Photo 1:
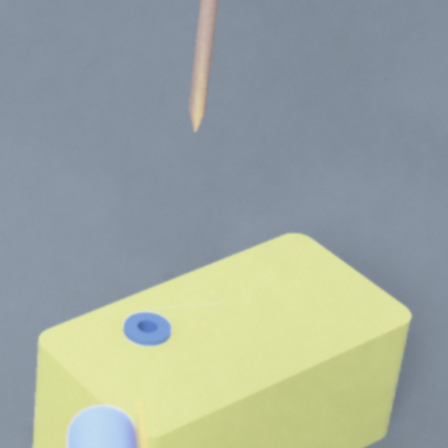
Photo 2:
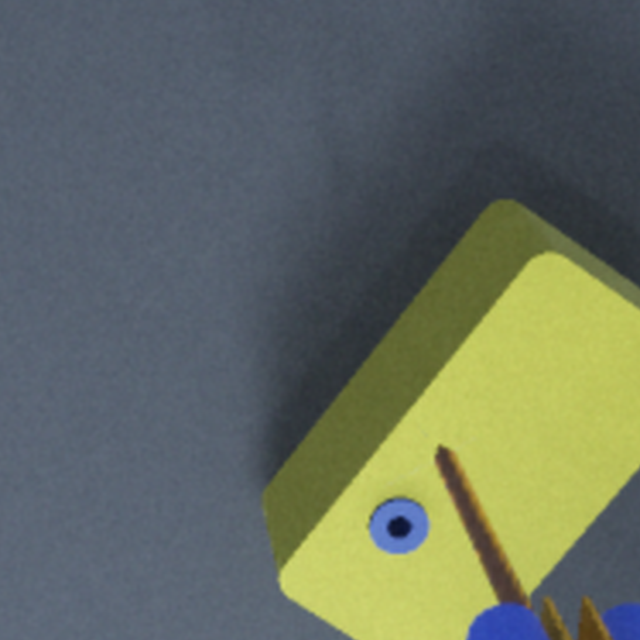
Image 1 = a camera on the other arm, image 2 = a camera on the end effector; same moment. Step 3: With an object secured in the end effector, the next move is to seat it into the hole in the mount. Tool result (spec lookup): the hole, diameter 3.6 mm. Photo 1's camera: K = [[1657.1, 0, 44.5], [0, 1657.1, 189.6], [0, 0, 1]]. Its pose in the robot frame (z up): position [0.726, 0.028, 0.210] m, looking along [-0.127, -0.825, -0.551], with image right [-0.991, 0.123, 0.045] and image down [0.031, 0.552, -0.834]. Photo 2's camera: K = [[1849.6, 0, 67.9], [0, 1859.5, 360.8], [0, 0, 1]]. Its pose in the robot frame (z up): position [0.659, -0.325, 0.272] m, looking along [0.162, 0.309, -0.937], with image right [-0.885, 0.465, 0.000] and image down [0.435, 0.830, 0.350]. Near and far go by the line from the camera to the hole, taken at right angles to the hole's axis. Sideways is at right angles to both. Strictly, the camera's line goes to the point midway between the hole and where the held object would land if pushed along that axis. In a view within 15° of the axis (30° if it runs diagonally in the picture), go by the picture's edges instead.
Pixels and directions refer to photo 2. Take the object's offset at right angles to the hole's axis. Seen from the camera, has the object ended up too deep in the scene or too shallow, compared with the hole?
Too shallow
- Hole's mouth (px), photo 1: (147, 326)
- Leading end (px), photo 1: (194, 131)
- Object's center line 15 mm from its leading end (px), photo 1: (203, 58)
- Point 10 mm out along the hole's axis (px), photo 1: (152, 281)
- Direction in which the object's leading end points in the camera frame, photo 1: [-0.04, 0.83, 0.55]
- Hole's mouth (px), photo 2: (399, 527)
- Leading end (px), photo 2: (439, 445)
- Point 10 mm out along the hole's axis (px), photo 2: (411, 558)
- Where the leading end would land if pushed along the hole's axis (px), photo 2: (403, 370)
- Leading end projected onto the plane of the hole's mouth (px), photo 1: (181, 252)
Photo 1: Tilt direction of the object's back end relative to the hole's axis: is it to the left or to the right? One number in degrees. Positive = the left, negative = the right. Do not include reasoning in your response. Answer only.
0
